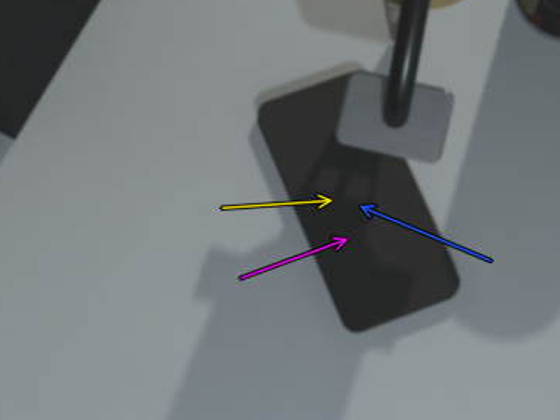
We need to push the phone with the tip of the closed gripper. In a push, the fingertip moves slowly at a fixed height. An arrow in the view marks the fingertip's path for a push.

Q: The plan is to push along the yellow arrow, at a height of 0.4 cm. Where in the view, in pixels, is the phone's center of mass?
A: (356, 198)

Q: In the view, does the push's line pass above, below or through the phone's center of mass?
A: Through it

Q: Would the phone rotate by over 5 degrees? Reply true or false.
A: false
